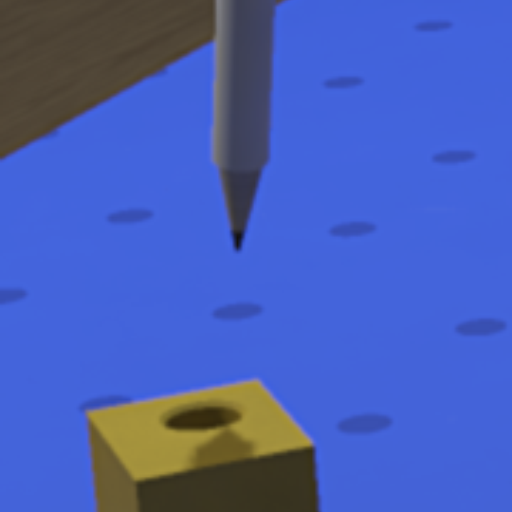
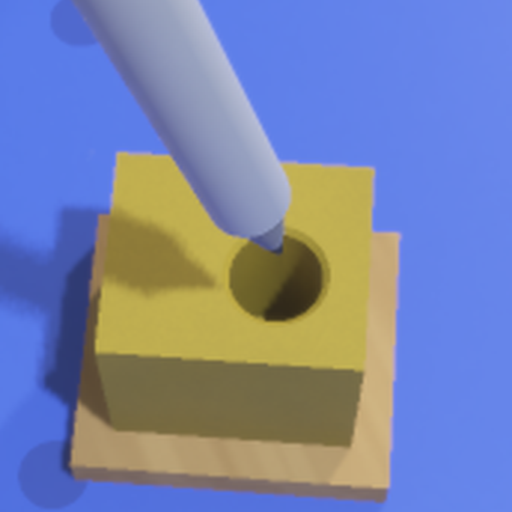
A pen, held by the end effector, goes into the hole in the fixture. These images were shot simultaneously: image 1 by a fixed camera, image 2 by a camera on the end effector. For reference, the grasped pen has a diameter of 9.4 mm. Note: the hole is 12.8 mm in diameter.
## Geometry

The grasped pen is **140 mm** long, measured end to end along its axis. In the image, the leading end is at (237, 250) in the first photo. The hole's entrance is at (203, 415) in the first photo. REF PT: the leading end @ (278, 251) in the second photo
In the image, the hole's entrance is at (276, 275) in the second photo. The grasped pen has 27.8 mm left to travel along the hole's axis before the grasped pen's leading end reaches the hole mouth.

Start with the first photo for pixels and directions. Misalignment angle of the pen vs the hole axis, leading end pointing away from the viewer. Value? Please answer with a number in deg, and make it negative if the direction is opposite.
11

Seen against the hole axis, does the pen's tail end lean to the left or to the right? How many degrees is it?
6 degrees right

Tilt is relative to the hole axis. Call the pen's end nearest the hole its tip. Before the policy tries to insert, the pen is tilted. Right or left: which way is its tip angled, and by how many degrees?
Left, 6 degrees

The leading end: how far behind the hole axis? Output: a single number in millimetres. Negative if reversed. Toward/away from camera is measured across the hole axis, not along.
2.4

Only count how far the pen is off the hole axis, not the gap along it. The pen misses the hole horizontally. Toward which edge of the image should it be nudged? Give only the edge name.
left

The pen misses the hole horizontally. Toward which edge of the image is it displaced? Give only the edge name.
right
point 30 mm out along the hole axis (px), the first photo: (187, 247)
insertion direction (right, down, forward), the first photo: [0.02, 0.97, 0.26]
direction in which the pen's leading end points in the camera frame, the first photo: [-0.13, 0.91, 0.40]
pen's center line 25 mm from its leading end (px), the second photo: (232, 169)
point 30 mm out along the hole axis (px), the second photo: (279, 178)
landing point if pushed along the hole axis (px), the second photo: (275, 334)
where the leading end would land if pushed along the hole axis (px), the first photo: (251, 405)
